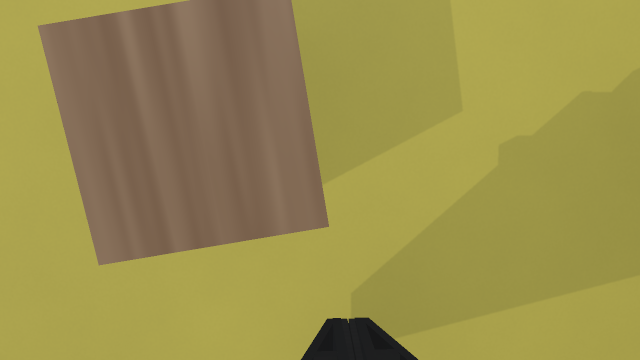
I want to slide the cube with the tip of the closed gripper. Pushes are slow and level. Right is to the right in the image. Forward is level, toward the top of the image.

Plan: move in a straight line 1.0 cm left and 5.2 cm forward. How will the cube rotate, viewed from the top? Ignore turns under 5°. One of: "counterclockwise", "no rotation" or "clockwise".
counterclockwise
